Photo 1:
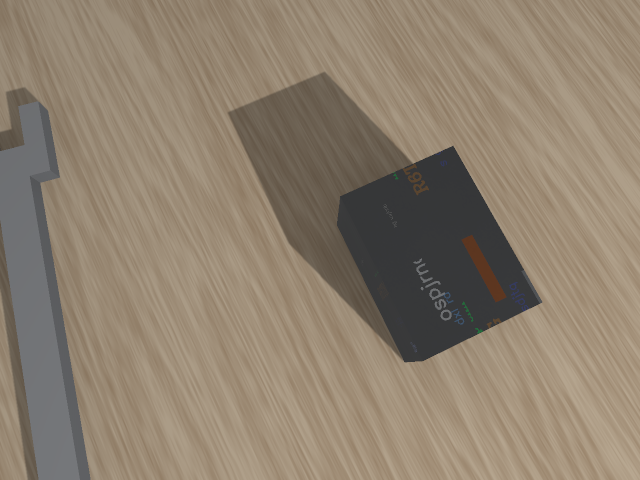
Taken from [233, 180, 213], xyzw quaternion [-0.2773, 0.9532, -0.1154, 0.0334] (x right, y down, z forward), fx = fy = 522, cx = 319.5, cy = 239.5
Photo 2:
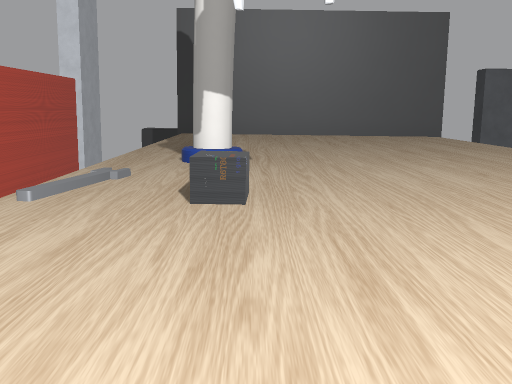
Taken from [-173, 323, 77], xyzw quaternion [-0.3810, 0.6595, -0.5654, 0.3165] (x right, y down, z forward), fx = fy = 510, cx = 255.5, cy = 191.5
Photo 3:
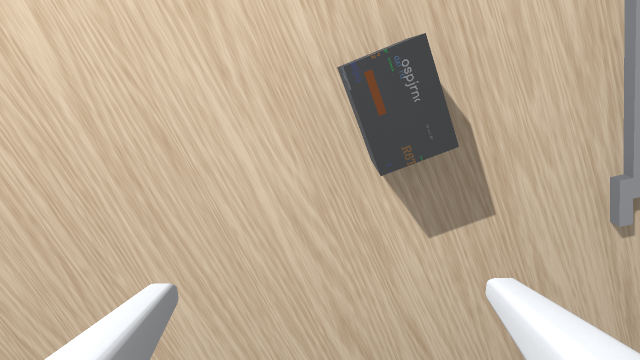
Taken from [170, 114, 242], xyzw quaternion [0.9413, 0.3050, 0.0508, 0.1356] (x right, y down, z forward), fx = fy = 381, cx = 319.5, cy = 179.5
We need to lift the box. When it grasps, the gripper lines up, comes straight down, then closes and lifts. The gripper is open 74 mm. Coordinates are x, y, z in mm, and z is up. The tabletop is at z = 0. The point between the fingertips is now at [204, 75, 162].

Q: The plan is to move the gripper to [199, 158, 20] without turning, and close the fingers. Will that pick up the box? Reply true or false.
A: false

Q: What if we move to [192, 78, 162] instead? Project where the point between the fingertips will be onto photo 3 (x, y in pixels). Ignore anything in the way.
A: [296, 255]

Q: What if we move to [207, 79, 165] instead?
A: [355, 291]
